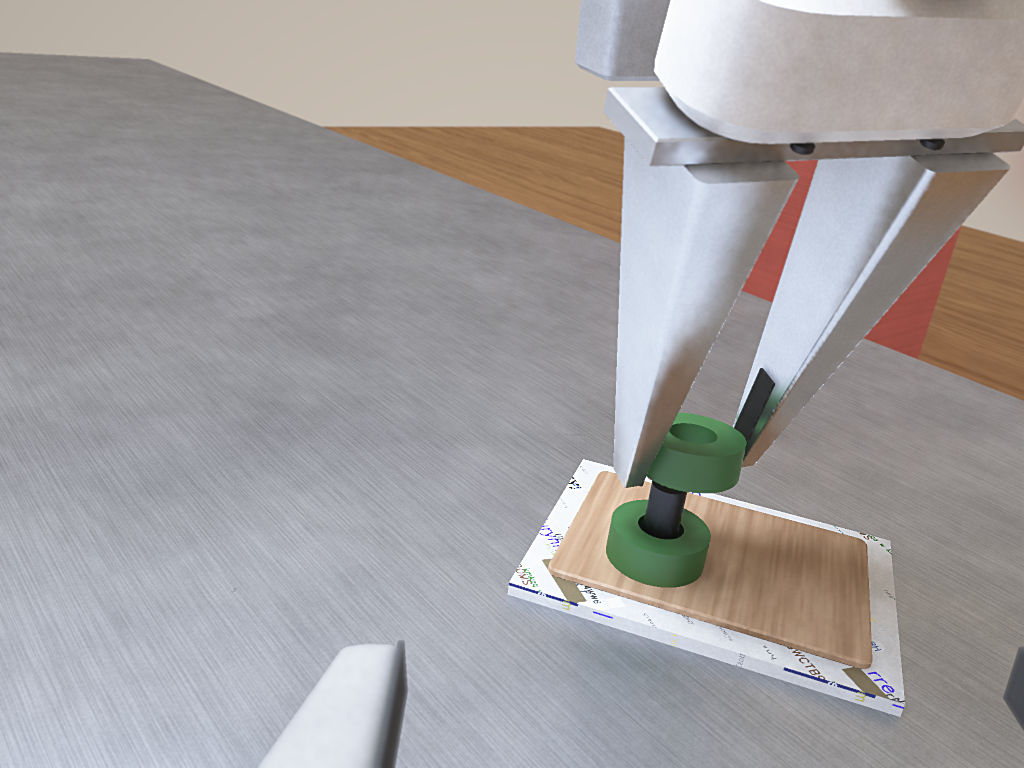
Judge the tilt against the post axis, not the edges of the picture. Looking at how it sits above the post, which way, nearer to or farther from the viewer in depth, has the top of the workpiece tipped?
Away from the viewer

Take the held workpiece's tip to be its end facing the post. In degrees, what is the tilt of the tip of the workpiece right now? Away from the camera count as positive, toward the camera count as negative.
-3°

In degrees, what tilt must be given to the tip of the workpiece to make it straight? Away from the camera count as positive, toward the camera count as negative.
+3°

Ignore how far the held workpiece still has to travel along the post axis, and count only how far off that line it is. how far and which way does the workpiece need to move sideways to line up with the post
3.8 mm left

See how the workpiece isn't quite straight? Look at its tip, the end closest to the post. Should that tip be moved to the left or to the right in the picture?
Left
